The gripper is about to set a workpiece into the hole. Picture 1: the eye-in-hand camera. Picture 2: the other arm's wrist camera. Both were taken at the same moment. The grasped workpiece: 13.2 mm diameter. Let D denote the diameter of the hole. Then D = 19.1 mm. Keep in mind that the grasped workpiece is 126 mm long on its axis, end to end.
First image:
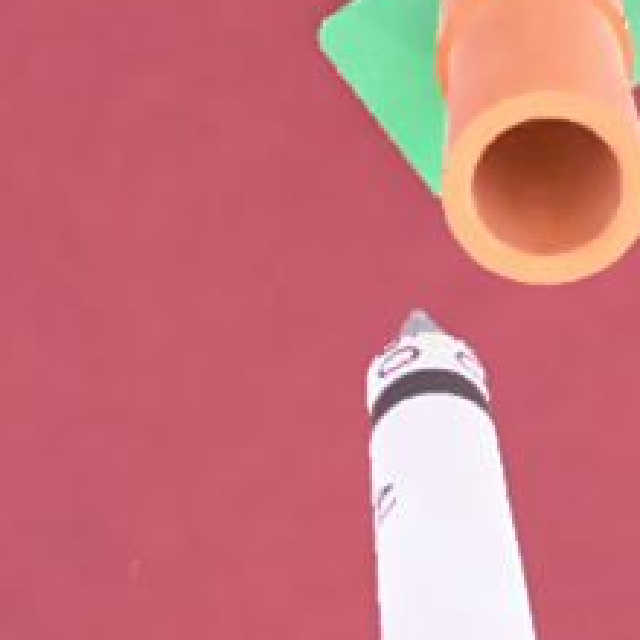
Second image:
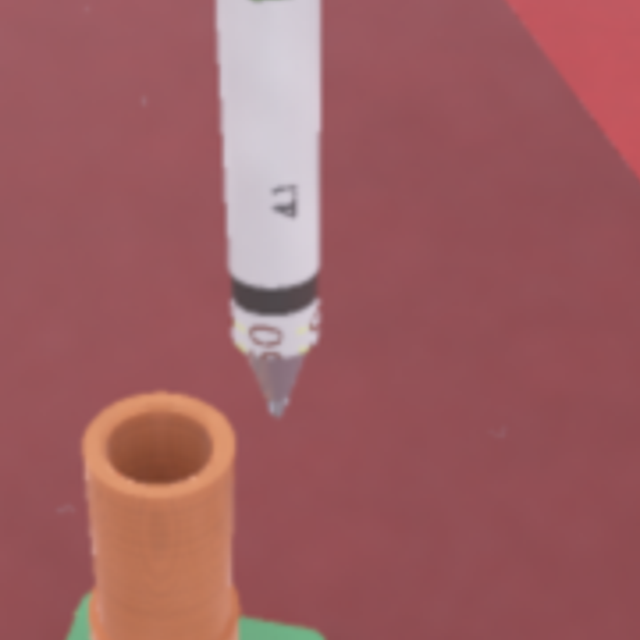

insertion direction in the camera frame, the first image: [-0.01, -0.47, 0.88]
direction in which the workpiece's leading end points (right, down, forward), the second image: [0.07, 0.80, 0.60]
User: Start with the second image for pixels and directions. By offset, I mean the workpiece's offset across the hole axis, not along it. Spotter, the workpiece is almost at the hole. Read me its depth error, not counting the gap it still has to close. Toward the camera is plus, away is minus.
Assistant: +3.0 mm
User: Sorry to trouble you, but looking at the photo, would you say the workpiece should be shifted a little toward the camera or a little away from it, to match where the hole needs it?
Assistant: away
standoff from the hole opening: 9.7 mm
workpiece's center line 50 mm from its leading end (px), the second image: (270, 125)
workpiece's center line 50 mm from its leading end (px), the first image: (450, 581)
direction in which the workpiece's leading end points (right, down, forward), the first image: [-0.11, -0.48, 0.87]
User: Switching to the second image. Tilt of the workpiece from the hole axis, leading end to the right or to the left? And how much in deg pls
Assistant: right, 4 degrees
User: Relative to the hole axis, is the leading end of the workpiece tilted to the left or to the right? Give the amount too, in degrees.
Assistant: right, 4 degrees
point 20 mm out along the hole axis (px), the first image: (554, 265)
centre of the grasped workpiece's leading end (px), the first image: (417, 314)
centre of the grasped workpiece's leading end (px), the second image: (277, 414)
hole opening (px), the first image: (547, 191)
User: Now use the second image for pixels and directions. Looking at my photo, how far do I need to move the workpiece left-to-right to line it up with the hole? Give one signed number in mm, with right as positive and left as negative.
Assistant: -19.9 mm
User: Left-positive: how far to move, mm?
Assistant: 19.9 mm
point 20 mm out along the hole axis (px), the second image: (156, 352)
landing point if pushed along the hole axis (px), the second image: (274, 457)
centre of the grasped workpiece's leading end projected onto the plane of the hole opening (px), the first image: (420, 277)
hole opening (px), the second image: (159, 442)
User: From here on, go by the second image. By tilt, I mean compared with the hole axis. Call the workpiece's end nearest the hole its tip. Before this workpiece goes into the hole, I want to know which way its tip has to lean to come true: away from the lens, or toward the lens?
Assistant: Away from the lens
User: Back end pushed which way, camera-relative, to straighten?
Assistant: Toward the camera.
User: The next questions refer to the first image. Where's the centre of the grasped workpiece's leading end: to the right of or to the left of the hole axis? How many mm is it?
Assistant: left, 16.2 mm
